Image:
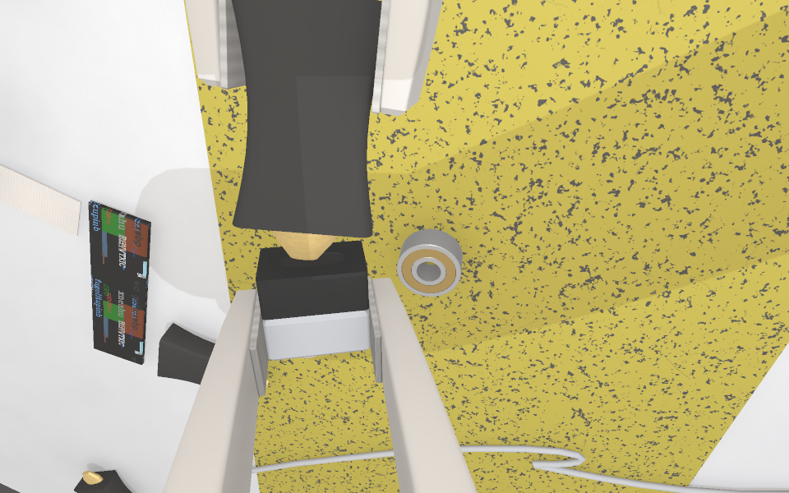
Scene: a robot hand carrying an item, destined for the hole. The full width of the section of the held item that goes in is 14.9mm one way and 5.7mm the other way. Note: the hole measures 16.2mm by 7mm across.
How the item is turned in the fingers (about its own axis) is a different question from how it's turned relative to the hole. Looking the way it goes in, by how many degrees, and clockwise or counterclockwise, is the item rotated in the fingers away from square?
It's rotated 16.1° counterclockwise away from square.
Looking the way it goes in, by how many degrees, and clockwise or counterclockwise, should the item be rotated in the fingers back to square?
It should be rotated 16.1° clockwise back to square.
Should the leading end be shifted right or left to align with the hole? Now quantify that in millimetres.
Right, 1.8 mm
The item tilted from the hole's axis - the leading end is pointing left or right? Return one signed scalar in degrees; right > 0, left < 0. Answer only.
-7.7
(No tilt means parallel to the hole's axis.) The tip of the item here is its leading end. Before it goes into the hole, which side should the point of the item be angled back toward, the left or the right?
It should be angled back toward the right.
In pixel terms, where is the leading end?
x=303, y=257
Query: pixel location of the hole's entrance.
x=311, y=259
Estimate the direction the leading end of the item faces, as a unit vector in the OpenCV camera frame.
[-0.12, 0.90, 0.42]
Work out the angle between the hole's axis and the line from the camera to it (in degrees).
61.3°
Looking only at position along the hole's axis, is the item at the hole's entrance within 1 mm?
Yes
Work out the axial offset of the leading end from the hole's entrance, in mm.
0.6 mm
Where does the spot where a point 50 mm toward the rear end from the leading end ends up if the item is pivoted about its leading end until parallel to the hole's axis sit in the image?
x=279, y=28
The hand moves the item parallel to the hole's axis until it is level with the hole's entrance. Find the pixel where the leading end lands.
x=304, y=259
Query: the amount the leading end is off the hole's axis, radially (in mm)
1.8 mm
